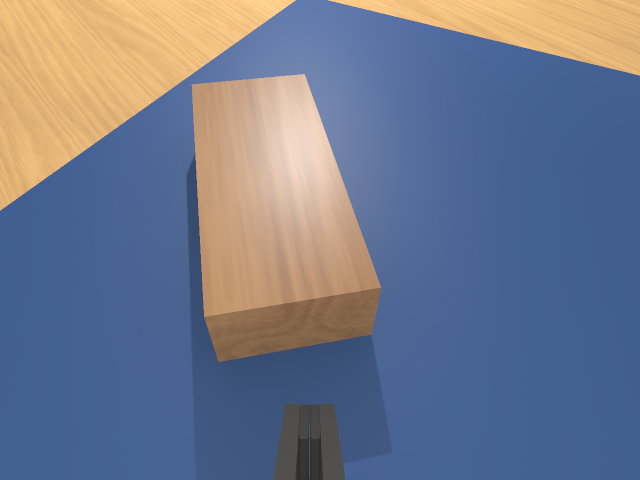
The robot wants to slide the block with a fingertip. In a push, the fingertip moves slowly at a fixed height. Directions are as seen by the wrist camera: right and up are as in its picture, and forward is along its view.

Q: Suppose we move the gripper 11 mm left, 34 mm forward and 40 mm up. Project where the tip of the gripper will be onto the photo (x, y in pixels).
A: (278, 274)

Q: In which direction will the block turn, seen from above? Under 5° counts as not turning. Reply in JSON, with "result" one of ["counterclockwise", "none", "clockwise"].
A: {"result": "none"}
